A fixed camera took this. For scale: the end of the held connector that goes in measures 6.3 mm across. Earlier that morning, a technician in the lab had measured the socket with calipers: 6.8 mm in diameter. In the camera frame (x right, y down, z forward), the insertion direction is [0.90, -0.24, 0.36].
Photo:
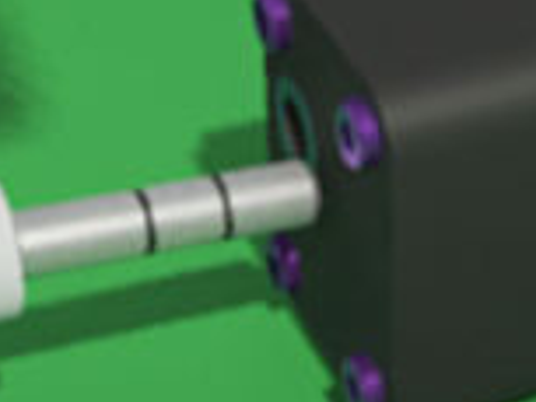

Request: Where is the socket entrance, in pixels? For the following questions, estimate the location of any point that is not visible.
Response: (295, 129)
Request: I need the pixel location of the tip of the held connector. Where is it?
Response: (311, 191)
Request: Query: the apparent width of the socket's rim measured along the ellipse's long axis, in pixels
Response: 69 px
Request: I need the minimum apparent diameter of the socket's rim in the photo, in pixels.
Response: 20 px
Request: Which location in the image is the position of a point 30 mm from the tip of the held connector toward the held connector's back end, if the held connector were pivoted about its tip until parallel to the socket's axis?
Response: (5, 268)
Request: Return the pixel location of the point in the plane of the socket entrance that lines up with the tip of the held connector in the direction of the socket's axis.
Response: (327, 186)
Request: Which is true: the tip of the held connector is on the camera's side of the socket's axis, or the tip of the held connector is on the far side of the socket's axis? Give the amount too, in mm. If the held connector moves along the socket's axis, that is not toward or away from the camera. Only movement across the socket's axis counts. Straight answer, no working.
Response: camera's side, 5.8 mm
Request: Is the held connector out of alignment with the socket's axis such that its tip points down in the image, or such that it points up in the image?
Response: down
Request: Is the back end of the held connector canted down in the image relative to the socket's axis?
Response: no
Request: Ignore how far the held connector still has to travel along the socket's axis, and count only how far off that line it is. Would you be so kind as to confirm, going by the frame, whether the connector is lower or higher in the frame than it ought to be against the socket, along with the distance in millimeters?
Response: Lower, 6.2 mm
